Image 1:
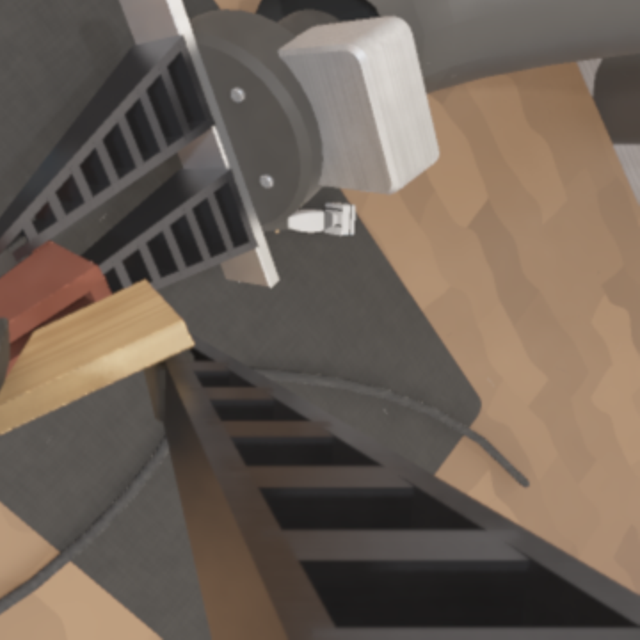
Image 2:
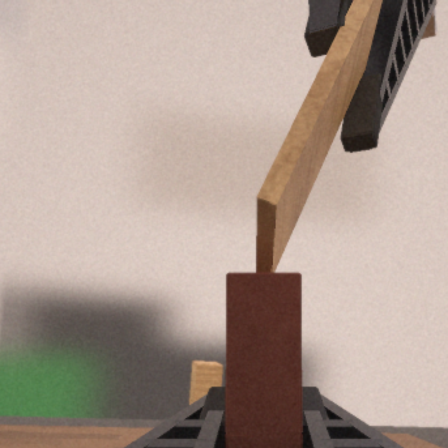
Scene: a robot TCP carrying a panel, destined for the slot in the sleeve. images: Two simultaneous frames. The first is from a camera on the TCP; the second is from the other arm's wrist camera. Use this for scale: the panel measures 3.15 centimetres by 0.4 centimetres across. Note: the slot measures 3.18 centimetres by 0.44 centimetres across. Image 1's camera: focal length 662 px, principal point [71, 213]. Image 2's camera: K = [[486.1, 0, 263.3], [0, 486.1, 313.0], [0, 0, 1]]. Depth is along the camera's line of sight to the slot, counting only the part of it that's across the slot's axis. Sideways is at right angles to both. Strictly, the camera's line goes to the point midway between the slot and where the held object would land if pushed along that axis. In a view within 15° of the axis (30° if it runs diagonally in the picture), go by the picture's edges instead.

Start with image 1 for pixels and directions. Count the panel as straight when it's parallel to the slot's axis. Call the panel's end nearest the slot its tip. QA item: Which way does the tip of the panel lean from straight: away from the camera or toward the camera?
The tip leans 28° away from the camera.

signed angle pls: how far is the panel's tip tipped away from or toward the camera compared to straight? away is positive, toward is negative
+28°

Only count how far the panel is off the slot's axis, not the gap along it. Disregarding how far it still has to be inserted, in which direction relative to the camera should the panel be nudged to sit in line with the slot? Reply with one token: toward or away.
toward

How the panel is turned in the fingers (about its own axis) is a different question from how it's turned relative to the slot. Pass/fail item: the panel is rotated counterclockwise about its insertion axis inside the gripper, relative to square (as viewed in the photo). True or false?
True

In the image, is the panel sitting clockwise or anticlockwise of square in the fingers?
anticlockwise

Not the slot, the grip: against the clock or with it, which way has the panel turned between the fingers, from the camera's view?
against

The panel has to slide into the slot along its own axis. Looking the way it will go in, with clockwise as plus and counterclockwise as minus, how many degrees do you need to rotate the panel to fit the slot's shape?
-3°

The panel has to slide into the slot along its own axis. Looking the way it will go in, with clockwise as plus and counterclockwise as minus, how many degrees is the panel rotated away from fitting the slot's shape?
+3°

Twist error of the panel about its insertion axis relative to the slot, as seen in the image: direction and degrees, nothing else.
clockwise 3°

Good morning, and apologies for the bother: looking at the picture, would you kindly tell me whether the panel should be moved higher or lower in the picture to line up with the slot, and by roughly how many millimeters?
Lower, by 11.1 mm
